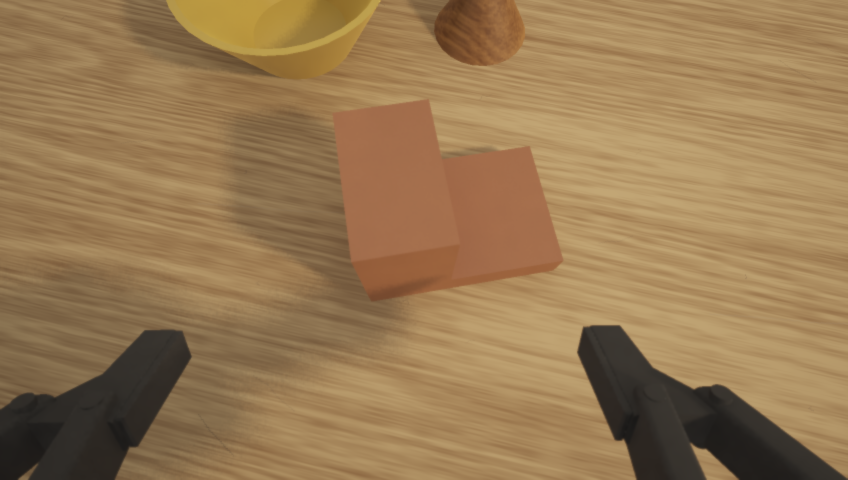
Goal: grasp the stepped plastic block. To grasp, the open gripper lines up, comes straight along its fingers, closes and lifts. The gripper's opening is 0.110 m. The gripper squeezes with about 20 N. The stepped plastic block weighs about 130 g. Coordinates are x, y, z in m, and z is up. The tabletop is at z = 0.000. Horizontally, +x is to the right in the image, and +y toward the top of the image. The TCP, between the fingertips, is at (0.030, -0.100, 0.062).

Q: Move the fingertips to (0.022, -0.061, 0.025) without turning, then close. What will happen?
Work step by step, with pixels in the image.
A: Open fingertips: (233, 252) and (517, 249)
Their height above the table: 0.025 m
Way in: clear.
The fingers overlap it by 0.022 m from their tips.
Width at the pads: 0.034 m
Once gripped, the pads press on it head-on.
Weight: about 130 g
Center of mass: (423, 212)
The pads can hold that.
Answer: It's held firmly, and lifts cleanly.

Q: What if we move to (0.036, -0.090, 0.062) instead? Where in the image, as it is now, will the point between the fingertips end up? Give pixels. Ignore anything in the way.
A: (408, 305)

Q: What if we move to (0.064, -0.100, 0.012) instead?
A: (482, 356)
